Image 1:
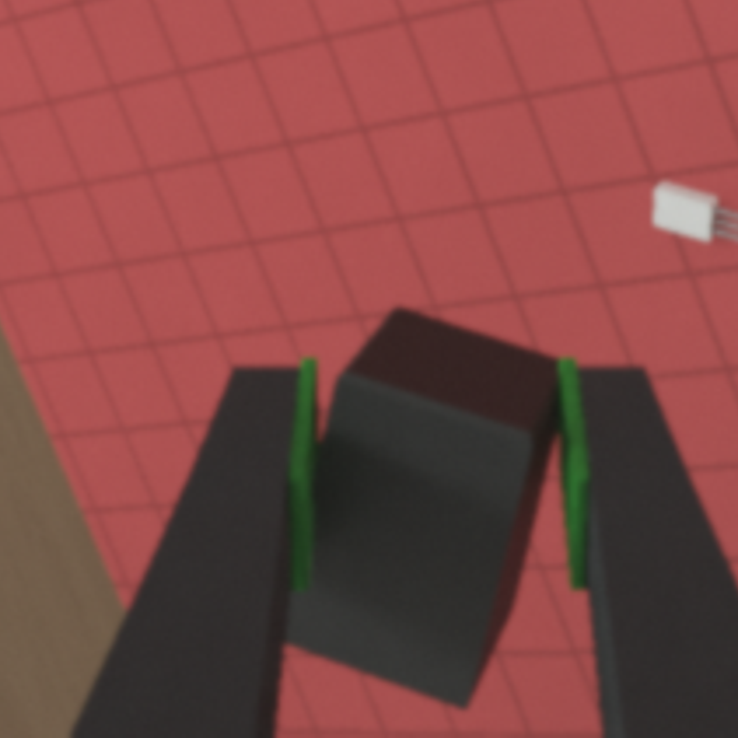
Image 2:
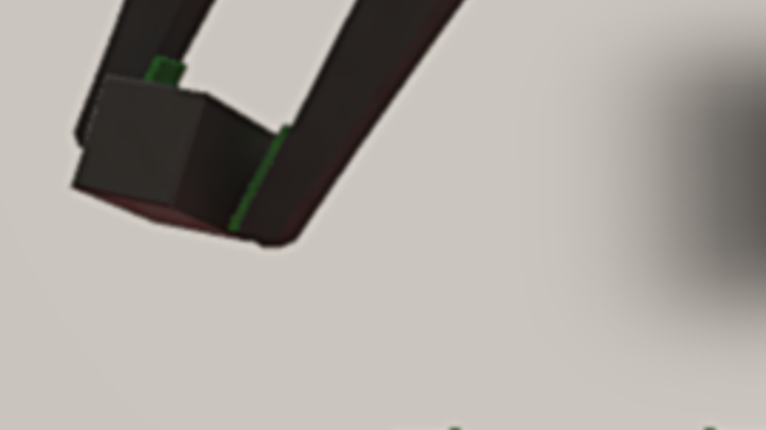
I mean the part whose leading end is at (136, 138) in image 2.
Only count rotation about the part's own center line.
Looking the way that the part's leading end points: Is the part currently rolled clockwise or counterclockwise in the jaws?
Clockwise
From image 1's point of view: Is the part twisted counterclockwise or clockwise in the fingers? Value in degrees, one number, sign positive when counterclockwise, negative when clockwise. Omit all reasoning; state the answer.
-15
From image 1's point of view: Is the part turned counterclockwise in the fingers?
No
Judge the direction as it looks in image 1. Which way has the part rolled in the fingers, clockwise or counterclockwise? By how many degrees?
Clockwise, 15 degrees
